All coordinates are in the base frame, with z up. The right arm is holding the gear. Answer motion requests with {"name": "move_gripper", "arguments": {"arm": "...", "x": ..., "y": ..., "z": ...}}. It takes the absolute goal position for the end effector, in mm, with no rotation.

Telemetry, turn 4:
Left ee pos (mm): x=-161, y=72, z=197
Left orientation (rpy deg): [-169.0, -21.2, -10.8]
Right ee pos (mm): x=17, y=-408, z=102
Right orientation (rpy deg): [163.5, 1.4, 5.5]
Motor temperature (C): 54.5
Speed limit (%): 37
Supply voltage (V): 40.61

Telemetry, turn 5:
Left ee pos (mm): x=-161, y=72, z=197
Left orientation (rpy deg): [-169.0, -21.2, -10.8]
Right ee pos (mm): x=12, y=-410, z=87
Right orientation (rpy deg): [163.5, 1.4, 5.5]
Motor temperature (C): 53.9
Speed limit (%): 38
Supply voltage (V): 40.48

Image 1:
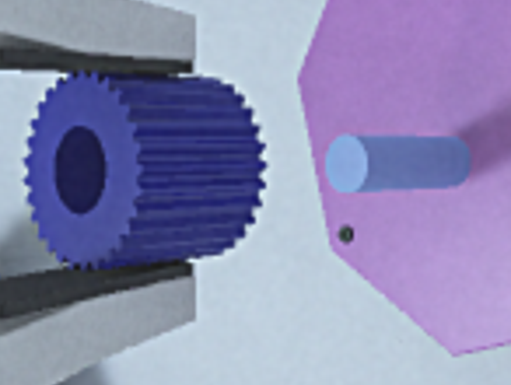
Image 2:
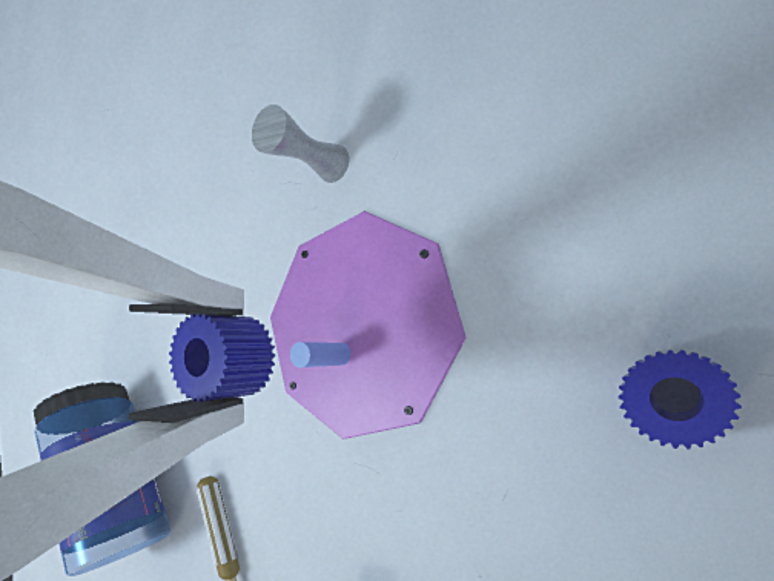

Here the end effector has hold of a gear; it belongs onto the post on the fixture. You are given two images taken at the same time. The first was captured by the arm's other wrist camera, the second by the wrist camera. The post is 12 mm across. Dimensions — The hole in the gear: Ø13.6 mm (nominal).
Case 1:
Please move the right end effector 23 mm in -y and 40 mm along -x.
{"name": "move_gripper", "arguments": {"arm": "right", "x": -28, "y": -433, "z": 87}}
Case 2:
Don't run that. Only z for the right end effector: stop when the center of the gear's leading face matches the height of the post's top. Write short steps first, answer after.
Now at x=12, y=-410, z=87
Move by x=0, y=0, z=-41
x: 12 + 0 = 12
y: -410 + 0 = -410
z: 87 - 41 = 46
Final answer: {"name": "move_gripper", "arguments": {"arm": "right", "x": 12, "y": -410, "z": 46}}
